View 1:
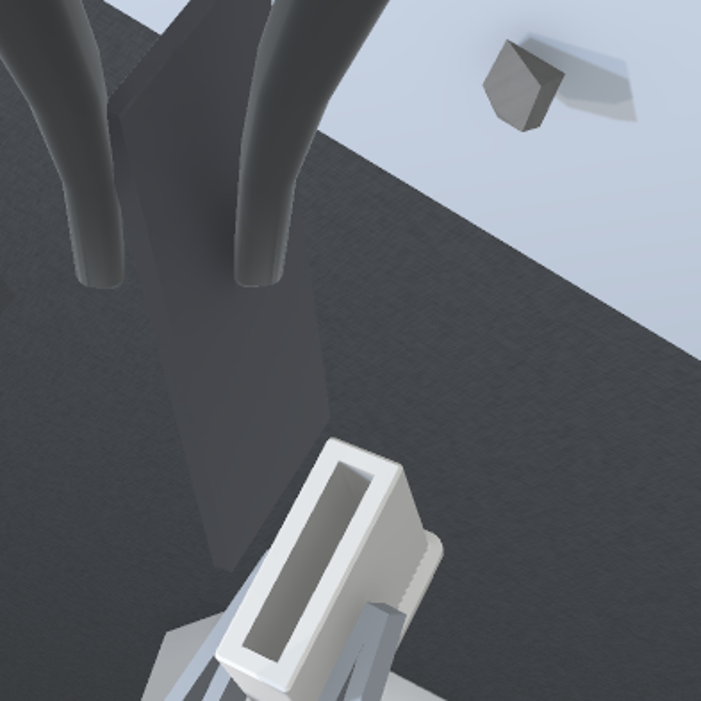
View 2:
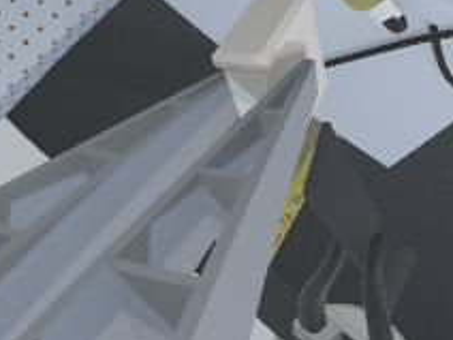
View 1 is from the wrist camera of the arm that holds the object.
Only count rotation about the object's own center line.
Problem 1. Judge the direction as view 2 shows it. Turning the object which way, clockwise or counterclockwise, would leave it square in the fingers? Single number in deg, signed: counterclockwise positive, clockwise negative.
-31
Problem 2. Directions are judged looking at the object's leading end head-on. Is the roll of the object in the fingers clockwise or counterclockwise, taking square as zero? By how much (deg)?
counterclockwise, 31 degrees
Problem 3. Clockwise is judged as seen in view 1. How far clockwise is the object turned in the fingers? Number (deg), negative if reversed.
31
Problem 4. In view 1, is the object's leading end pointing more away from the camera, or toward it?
away
